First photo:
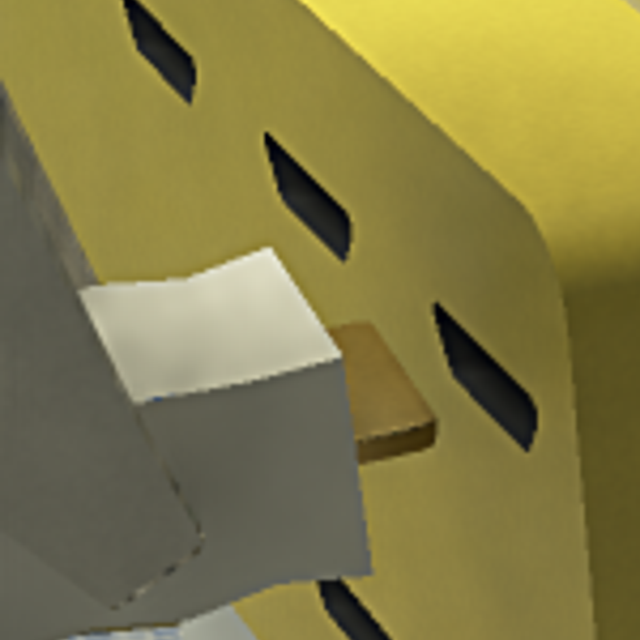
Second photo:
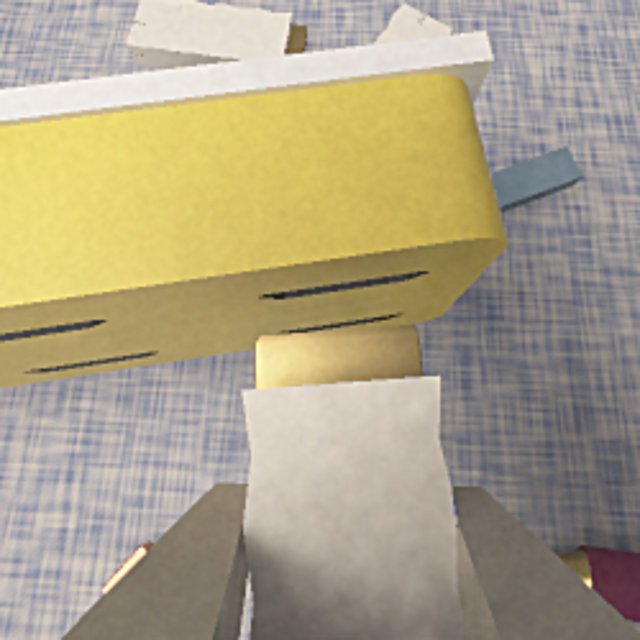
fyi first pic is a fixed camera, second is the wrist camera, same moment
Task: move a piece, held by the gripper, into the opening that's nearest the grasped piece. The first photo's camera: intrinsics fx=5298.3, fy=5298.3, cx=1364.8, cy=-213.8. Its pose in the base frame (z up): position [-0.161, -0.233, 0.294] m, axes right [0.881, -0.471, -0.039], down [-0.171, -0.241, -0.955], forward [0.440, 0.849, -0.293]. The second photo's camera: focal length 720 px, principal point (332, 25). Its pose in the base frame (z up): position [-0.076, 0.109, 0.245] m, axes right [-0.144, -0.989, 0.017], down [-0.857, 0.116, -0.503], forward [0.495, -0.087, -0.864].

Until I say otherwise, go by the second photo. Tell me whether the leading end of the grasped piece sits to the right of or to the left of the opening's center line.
left
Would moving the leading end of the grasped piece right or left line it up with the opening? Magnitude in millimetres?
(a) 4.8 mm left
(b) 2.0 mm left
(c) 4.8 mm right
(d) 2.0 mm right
d
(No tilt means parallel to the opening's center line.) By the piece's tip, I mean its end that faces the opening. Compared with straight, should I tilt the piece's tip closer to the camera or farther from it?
Farther from the camera.
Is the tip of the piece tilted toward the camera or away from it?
toward
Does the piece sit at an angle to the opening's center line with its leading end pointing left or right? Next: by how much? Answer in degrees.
right, 4°
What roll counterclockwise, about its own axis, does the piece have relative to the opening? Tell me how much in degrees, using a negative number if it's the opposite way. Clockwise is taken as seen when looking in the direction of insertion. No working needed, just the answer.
0
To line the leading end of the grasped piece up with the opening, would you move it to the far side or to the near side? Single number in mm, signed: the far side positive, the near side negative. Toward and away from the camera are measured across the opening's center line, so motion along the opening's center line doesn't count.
0.1
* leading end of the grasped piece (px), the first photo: (406, 388)
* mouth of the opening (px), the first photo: (486, 381)
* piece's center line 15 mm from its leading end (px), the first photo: (194, 437)
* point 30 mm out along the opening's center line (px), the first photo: (64, 479)
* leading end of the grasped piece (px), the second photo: (336, 331)
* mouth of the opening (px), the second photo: (345, 286)
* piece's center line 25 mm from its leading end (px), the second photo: (352, 576)
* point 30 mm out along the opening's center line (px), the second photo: (387, 570)
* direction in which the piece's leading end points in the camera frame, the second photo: [-0.07, -0.88, 0.47]
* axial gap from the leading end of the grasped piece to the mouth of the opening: 5.2 mm
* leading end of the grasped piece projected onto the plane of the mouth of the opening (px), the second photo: (330, 288)
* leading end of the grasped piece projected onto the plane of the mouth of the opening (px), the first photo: (477, 372)
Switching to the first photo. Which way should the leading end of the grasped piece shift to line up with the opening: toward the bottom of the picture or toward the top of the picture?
down
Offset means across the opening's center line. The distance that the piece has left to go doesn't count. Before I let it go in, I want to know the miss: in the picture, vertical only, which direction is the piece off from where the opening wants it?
Up
